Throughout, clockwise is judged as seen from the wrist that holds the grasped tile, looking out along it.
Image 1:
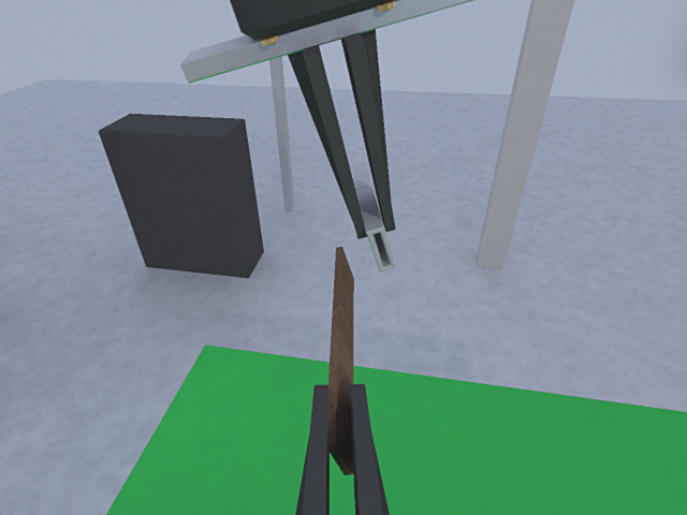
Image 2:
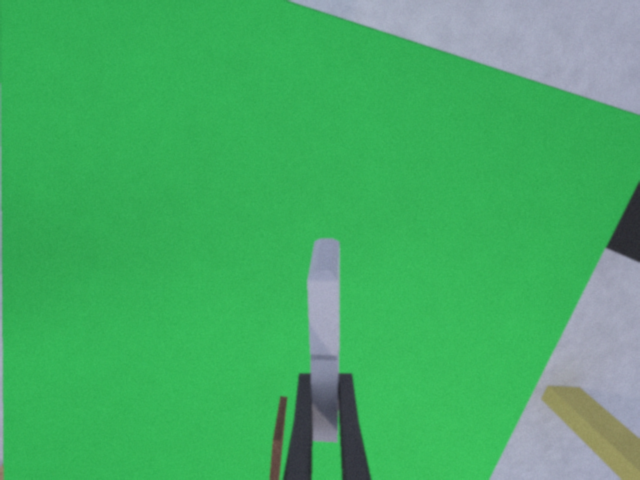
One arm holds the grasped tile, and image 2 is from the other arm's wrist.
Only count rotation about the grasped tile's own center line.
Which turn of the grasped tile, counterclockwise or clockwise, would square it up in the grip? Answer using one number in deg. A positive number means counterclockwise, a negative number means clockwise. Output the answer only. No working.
-15
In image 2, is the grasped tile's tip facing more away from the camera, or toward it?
toward
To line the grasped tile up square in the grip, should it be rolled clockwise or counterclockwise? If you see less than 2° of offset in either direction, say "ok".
clockwise
